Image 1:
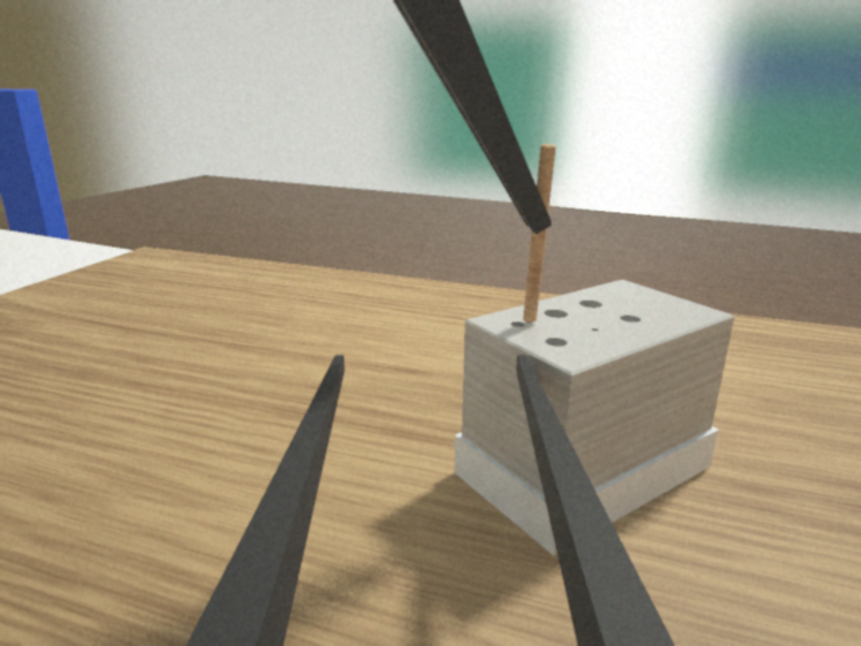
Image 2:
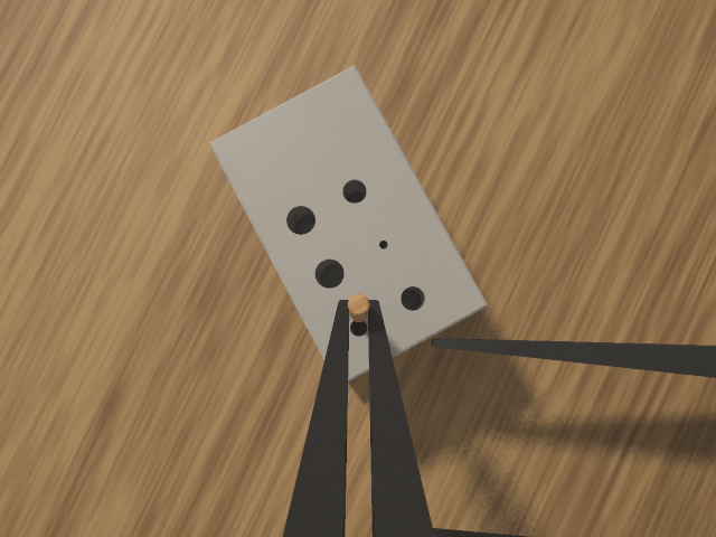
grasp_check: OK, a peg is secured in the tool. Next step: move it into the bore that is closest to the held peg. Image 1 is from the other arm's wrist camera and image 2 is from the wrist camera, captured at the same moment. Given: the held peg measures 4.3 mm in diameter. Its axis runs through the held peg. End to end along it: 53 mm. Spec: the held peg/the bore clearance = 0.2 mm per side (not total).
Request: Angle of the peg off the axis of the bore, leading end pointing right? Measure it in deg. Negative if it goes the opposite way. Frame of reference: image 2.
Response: -2
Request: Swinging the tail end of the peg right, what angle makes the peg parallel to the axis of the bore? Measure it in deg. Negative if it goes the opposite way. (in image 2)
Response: -2
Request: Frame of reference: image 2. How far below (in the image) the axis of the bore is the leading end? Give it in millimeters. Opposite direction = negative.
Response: -3.7
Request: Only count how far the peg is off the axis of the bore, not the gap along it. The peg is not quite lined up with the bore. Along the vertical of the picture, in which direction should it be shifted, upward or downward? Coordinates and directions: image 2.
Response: Downward
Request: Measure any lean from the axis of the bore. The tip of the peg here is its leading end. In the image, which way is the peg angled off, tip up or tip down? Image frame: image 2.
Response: Tip down
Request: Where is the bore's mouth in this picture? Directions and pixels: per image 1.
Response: (517, 324)
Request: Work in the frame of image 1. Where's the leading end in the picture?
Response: (529, 320)
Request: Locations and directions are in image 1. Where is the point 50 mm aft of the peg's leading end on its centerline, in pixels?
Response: (547, 156)
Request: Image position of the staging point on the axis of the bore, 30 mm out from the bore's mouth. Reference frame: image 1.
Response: (523, 229)
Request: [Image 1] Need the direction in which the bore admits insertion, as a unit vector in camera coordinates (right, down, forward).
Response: [-0.01, 0.93, 0.38]
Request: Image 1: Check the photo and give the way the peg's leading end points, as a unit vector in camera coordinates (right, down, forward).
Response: [-0.03, 0.92, 0.40]
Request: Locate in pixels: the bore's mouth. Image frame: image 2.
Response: (358, 327)
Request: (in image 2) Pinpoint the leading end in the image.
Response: (358, 314)
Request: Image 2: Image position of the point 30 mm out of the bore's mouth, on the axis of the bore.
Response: (355, 329)
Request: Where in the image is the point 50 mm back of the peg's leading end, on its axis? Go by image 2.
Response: (358, 305)
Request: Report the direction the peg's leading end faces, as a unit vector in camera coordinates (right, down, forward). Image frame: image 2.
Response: [0.00, 0.11, 0.99]
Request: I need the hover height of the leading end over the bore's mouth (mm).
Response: 1.1 mm
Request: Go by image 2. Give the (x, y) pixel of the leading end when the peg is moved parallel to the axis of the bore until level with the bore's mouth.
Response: (358, 314)
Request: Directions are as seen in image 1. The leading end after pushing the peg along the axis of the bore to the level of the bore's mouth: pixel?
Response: (529, 323)
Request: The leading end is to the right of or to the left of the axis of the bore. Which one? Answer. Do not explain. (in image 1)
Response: Right
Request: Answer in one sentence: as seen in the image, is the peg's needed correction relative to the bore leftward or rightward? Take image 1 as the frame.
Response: Its needed correction is leftward.
